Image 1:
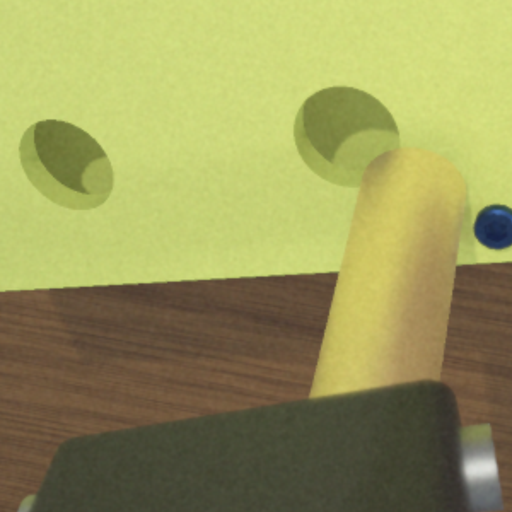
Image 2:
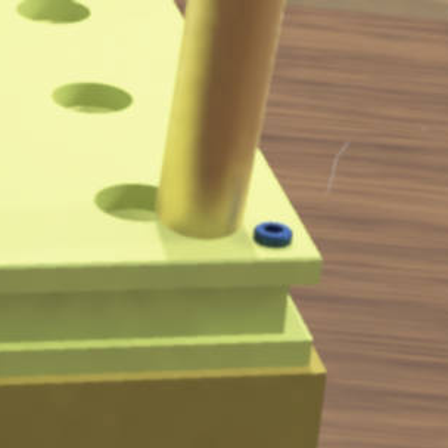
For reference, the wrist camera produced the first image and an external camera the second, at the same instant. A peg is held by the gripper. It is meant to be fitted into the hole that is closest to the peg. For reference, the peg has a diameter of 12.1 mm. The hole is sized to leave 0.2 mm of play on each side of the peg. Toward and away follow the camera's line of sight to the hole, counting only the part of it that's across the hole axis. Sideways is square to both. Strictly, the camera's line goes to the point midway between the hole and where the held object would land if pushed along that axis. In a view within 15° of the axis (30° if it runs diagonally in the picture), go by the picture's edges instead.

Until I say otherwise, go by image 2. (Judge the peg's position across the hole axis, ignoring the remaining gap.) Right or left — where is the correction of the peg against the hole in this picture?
Left
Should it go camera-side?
No.
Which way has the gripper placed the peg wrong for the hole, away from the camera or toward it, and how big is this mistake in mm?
Toward the camera, 5 mm.
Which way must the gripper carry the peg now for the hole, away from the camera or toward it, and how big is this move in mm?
Away from the camera, 5 mm.
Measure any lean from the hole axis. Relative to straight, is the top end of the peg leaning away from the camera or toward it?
It leans 12 degrees toward the camera.
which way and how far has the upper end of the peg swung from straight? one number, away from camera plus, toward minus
-12°
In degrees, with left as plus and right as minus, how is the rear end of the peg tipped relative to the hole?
-4°
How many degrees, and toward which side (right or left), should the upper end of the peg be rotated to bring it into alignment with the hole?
4° to the left
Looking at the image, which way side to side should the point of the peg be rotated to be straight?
Right
